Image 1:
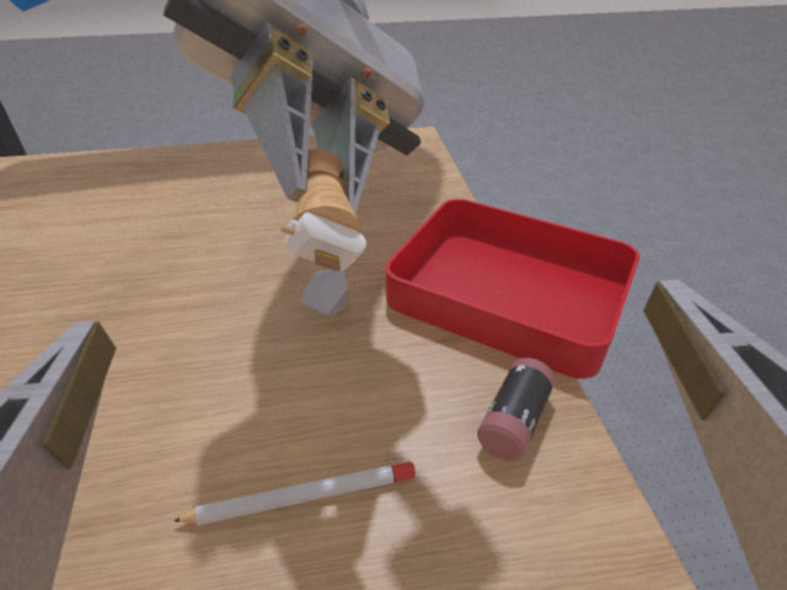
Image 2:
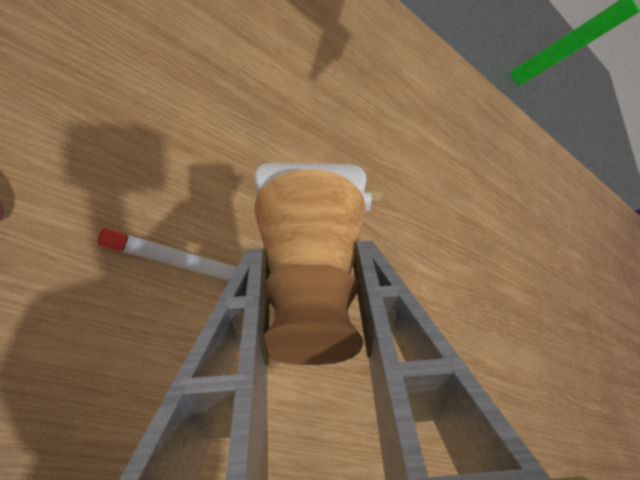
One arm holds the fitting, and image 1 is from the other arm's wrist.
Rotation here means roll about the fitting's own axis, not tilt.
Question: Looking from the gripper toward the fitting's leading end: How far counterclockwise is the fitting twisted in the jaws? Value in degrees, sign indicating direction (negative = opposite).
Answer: -4
